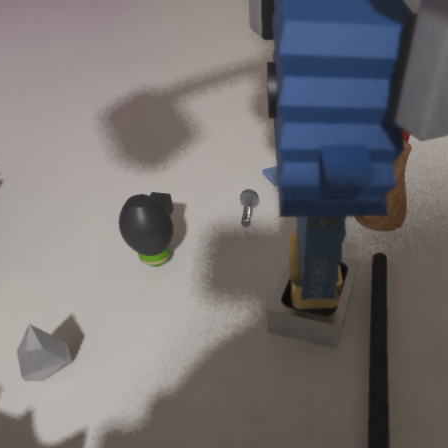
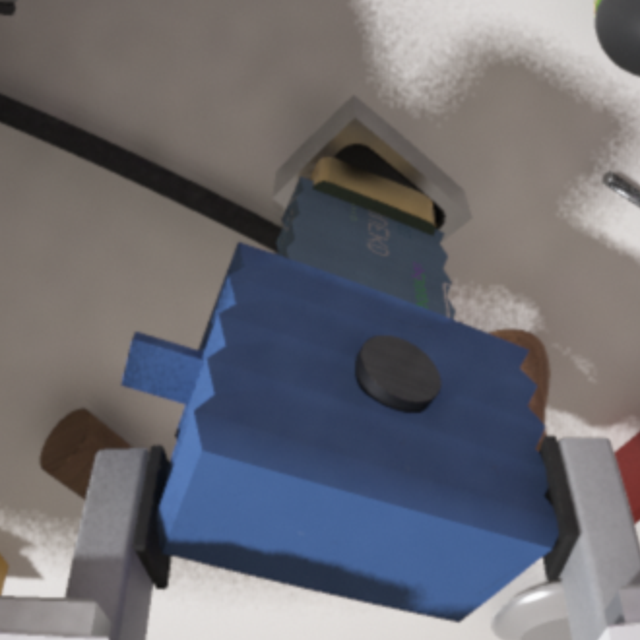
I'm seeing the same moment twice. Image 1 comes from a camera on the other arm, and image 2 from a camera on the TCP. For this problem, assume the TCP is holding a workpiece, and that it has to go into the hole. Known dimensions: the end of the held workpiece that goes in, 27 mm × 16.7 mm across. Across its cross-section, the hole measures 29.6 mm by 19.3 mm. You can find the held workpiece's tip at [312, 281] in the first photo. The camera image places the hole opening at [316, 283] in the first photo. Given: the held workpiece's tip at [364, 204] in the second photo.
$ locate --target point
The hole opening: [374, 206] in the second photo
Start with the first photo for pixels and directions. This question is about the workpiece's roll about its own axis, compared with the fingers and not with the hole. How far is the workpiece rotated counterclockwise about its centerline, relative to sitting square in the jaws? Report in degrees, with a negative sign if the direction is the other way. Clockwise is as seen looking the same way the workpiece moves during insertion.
-24.5
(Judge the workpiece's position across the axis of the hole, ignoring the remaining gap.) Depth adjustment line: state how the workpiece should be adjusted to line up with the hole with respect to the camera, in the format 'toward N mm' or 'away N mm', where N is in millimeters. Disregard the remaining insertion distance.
away 3.8 mm
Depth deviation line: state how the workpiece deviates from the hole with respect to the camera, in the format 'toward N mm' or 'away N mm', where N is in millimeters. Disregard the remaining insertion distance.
toward 3.8 mm
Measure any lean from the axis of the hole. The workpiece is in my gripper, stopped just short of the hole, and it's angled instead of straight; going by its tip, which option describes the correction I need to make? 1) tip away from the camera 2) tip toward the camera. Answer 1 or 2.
2
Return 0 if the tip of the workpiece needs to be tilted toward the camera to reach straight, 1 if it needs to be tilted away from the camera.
0
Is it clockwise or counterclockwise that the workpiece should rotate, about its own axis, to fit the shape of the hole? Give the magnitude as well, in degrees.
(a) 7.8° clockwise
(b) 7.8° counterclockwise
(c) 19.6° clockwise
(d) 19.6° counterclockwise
c
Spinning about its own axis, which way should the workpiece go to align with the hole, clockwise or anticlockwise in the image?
It should go clockwise.
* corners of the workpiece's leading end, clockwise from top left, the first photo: [289, 258], [329, 257], [338, 307], [293, 309]
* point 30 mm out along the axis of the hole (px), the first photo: [322, 218]
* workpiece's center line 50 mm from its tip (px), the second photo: [359, 351]
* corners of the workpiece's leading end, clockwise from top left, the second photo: [323, 154], [431, 197], [400, 250], [297, 212]
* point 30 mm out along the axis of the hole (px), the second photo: [380, 286]
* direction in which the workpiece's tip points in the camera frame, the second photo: [0.03, -0.78, 0.63]
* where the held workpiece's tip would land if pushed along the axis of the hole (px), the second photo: [363, 194]
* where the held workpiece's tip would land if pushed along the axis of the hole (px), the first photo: [311, 289]
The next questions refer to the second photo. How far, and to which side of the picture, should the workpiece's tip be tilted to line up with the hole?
2.5° to the left
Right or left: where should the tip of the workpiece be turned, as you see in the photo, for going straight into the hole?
left
